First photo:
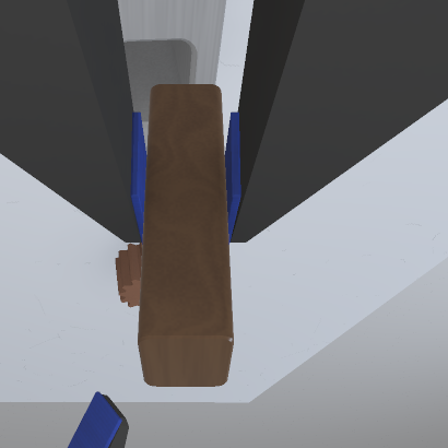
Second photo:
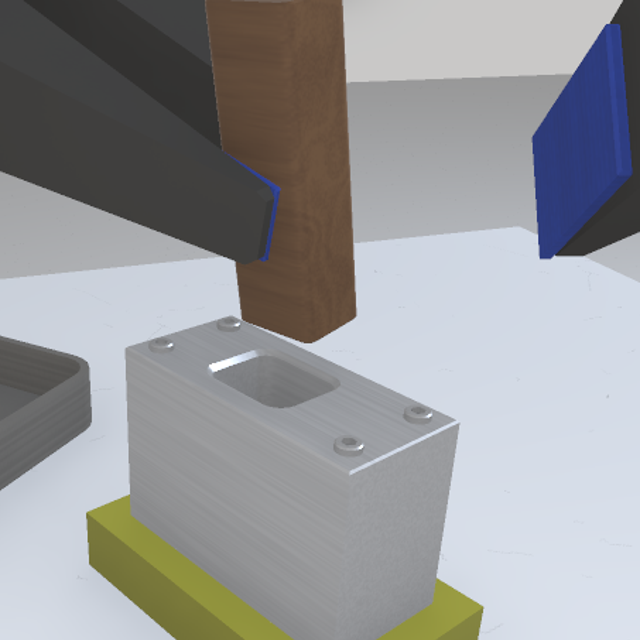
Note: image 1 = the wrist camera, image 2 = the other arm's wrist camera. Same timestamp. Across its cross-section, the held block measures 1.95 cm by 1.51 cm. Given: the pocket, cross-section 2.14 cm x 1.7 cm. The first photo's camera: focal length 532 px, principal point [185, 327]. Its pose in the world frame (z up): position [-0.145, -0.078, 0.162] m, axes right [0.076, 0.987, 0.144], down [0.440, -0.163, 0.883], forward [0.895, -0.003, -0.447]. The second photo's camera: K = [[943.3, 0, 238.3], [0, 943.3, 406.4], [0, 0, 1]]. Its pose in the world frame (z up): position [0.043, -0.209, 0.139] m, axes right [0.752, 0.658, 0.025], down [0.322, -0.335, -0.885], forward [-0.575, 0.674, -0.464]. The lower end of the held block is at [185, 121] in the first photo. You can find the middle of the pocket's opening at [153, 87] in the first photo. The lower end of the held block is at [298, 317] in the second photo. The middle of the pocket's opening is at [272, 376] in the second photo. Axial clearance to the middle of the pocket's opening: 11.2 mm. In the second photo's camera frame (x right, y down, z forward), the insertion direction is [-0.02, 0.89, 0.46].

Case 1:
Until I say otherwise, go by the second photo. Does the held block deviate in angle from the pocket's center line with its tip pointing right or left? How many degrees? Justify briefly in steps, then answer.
Tip at [298, 317]
50 mm back along its center line: [277, 52]
If it were straight, that would be at [314, 47]
The difference has a component of 36.8 px left
At about 5.88 px/mm, that's 36.8 / 5.88 = 6.3 mm
Its back end leans asin(6.3 / 50) = 7° that way, so its tip points right
Answer: Right, 7 deg
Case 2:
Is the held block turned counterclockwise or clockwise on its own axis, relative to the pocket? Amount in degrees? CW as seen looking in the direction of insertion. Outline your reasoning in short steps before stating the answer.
Across its tip, its midline runs from [263, 305] to [336, 330]
Matched to the pocket, that would run from [265, 304] to [334, 332]
So it's rolled about 3° counterclockwise
Answer: Counterclockwise, 3 deg
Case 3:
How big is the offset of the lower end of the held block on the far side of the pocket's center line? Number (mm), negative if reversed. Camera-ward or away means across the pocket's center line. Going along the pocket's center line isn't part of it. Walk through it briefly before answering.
The second photo: tip at [298, 317], pocket at [272, 376]
The first photo: tip at [185, 121], pocket at [153, 87]
Let g be the gap along the axis, d the offset away from the second photo's camera, and s the offset to the right in the second photo
s ≈ 4.5 mm
In the second photo it looks 11.7 mm out along the axis: 0.9 g + 0.43 d - 0.01 s = 11.7
In the first photo it looks 5.8 mm across the axis (right is positive): 0.8 d + 0.6 s = 5.8
Solving: g = 11.2 mm, d = 3.9 mm
Answer: 3.9
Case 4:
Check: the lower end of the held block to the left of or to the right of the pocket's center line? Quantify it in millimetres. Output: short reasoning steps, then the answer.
Tip at [298, 317], pocket at [272, 376]
Gap along the axis ≈ 11.2 mm
Pushed straight in, it lands at [295, 369]
Its miss has a component of 22.3 px right
Scale that way ≈ 5.0 px/mm
Offset = 22.3 / 5.0 = 4.5 mm
Answer: Right, 4.5 mm
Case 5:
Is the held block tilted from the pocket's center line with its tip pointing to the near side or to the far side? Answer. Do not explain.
Far side
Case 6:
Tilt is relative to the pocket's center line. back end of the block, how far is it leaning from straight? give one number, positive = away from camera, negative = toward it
-5°
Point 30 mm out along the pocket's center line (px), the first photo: [170, 187]
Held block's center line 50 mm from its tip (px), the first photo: [185, 316]
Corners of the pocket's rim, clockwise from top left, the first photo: [113, 45], [193, 42], [187, 122], [118, 126]
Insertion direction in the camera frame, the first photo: [-0.14, -0.88, 0.45]
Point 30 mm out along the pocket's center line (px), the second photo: [279, 229]
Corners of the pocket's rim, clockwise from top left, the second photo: [205, 369], [268, 348], [341, 383], [278, 408]
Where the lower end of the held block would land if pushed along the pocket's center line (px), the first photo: [178, 87]
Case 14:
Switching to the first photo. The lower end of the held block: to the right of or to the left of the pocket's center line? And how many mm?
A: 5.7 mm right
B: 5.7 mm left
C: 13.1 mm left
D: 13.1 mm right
A
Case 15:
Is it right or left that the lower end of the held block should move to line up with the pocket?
Left
